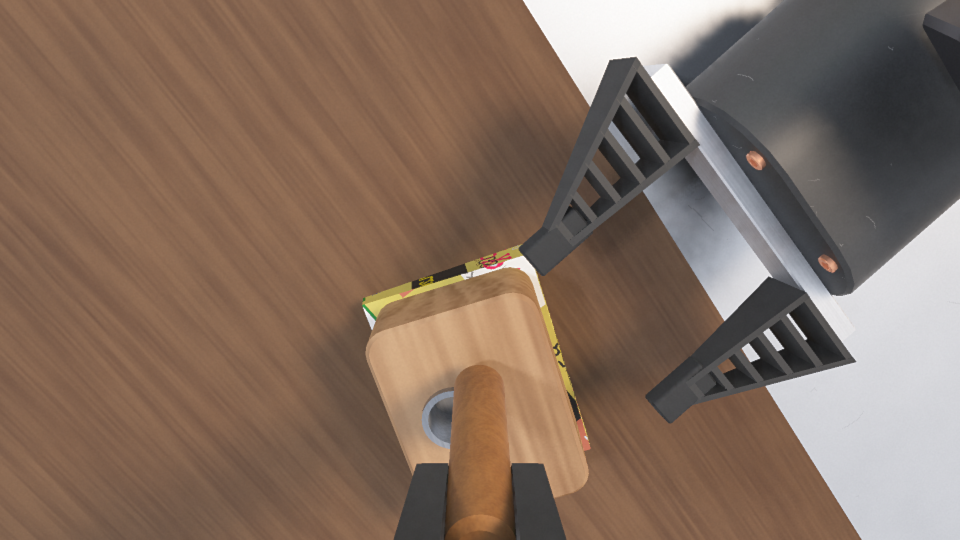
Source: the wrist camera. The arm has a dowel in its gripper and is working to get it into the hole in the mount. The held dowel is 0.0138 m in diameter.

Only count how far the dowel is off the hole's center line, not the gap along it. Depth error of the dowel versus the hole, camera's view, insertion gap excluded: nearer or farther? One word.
nearer
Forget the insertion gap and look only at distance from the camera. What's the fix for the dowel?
Move it away from the camera.
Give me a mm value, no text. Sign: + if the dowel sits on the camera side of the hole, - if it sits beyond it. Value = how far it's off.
12.5
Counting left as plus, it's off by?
-6.6 mm
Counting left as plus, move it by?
6.6 mm
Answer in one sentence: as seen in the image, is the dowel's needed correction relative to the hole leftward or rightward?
Its needed correction is leftward.
